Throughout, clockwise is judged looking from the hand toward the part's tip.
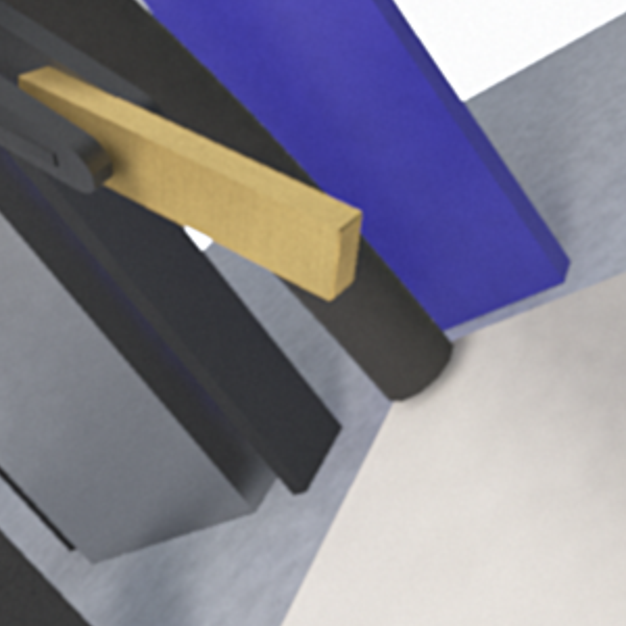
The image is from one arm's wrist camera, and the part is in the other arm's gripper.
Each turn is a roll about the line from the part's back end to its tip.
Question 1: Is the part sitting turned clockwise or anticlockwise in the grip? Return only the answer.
Anticlockwise
